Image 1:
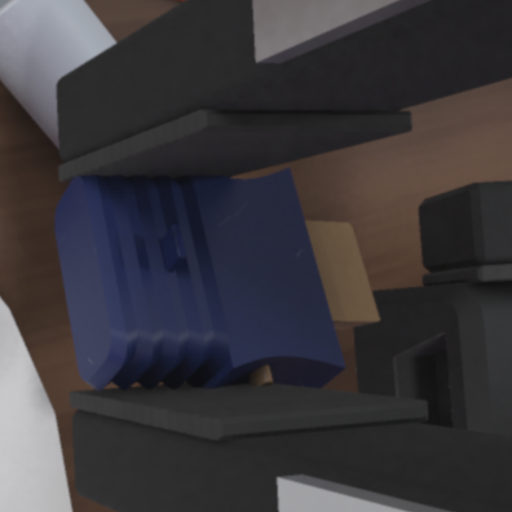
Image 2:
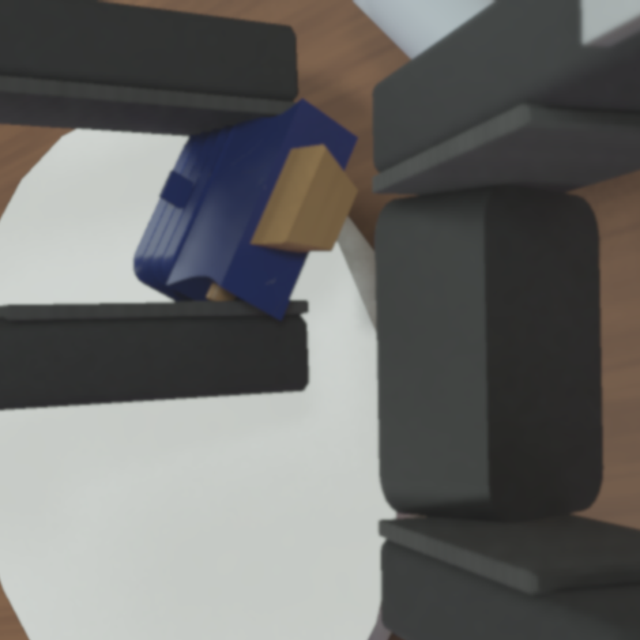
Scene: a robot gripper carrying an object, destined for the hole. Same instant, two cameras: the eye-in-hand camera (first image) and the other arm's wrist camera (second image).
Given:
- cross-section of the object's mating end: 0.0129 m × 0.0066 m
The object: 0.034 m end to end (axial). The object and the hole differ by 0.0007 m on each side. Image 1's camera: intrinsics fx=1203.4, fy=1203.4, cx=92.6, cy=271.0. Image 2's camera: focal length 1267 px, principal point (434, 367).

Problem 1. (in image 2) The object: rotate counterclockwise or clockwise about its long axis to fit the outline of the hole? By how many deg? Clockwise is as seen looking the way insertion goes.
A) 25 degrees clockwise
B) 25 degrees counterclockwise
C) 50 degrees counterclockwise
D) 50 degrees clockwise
A
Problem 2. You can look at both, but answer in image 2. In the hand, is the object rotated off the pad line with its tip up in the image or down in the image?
down
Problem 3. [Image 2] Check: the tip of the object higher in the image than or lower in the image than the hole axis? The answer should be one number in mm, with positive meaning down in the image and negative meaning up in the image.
-14
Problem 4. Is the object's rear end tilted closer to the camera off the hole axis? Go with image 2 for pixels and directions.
no
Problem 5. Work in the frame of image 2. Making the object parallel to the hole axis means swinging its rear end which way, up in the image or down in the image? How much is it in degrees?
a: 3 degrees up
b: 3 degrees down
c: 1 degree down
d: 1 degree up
b
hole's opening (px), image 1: (422, 396)
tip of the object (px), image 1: (351, 284)
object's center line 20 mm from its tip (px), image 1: (198, 280)
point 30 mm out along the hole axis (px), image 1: (235, 420)
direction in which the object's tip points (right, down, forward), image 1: [0.93, 0.03, 0.38]
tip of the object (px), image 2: (326, 207)
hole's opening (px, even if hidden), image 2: (414, 323)
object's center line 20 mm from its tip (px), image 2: (239, 212)
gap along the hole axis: 12 mm
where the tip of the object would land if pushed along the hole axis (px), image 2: (404, 196)
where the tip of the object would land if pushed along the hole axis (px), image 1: (422, 281)
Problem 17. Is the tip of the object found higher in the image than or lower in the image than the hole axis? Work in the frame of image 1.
higher
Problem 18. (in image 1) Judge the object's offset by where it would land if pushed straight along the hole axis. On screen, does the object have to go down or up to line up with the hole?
Down
